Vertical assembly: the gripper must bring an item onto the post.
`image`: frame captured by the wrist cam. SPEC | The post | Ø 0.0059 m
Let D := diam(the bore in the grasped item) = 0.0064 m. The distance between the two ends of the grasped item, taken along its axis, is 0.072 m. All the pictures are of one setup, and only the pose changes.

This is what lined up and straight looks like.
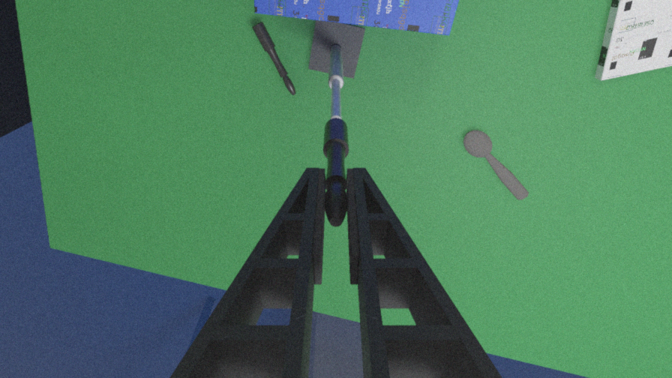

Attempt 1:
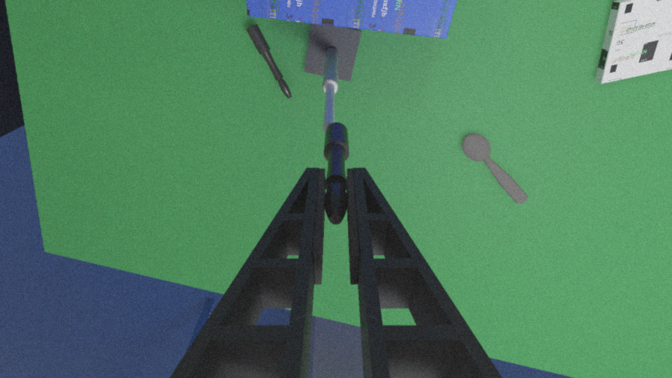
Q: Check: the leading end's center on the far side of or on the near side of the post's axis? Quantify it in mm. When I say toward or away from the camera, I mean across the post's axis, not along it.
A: far side, 1.2 mm

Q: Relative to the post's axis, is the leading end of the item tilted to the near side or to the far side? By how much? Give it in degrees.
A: far side, 3°

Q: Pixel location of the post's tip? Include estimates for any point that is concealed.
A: [328, 127]

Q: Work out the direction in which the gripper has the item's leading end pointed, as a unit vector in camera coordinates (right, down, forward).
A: [0.01, -0.53, 0.85]

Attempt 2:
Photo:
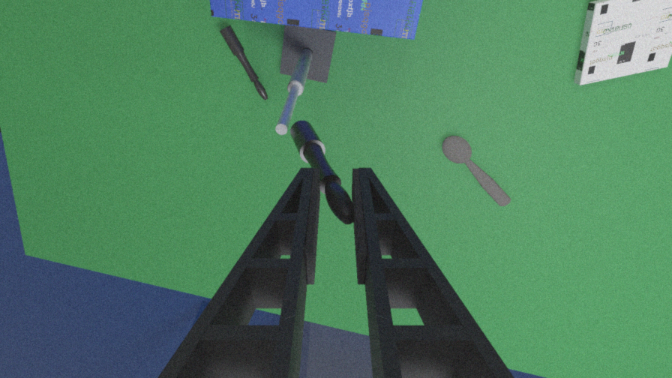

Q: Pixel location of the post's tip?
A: [281, 129]

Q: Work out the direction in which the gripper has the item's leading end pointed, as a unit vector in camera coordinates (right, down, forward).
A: [-0.30, -0.54, 0.79]

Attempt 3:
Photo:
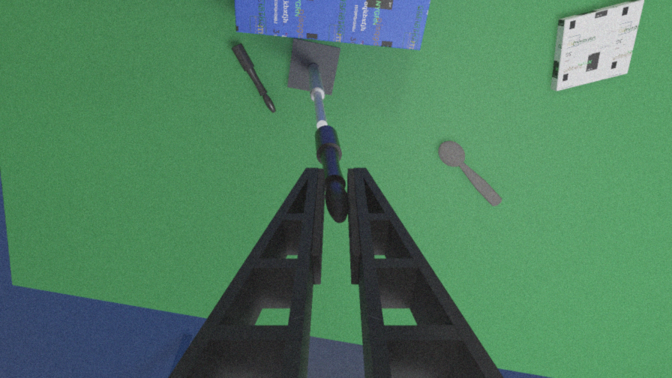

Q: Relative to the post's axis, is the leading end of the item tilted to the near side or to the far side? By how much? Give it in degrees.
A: 0°

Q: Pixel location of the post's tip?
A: [322, 125]

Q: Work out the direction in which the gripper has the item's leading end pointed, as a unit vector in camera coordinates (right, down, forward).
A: [-0.09, -0.50, 0.86]

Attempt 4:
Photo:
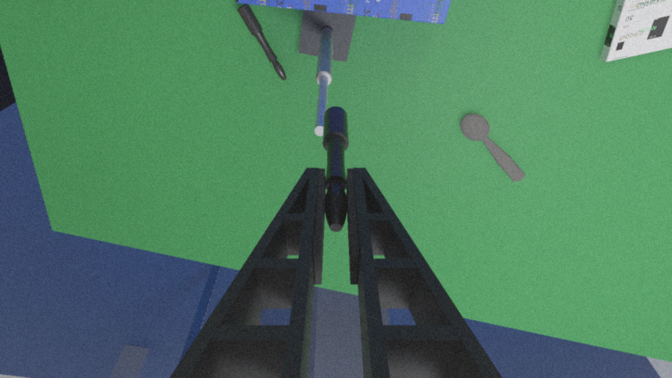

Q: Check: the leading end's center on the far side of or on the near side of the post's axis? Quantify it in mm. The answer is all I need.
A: near side, 9.5 mm

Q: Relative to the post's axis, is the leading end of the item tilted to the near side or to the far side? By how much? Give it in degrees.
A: near side, 1°

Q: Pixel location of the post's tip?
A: [320, 131]

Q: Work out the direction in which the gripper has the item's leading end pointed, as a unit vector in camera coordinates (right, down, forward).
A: [0.00, -0.67, 0.74]

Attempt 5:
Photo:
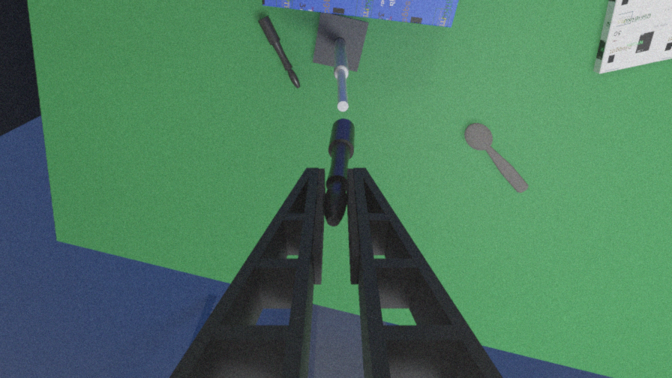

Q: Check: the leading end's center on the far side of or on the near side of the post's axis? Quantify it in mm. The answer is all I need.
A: far side, 4.0 mm

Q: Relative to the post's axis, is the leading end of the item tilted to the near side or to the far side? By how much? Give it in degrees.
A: far side, 1°

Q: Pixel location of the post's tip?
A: [342, 106]

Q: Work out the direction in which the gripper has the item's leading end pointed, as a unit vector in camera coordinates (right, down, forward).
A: [0.06, -0.56, 0.82]

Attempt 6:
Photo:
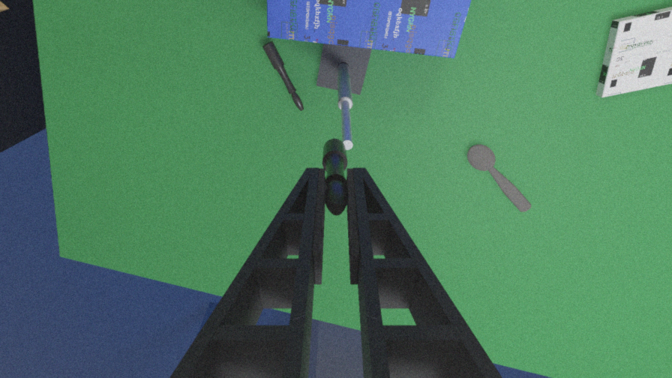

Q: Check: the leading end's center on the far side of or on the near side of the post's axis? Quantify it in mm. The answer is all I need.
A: near side, 3.4 mm

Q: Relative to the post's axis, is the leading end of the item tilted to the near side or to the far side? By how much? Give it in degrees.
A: far side, 12°

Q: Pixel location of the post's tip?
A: [347, 145]

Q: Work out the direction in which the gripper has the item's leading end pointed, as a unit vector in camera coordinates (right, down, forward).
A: [-0.01, -0.38, 0.93]

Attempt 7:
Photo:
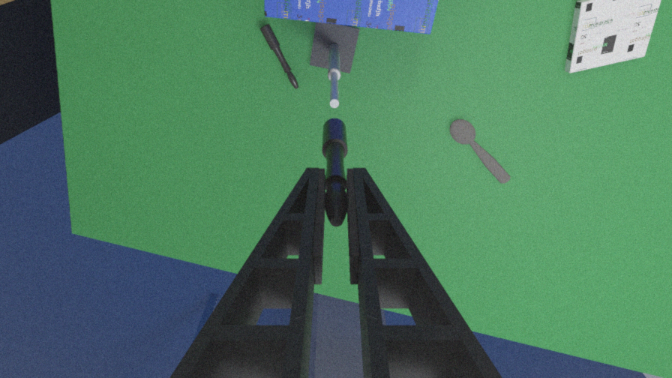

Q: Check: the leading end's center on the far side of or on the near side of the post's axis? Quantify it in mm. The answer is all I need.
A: near side, 6.8 mm

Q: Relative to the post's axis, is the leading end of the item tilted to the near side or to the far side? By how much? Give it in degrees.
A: 0°

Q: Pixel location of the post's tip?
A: [334, 103]

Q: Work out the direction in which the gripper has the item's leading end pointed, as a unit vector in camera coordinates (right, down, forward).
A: [-0.01, -0.57, 0.82]
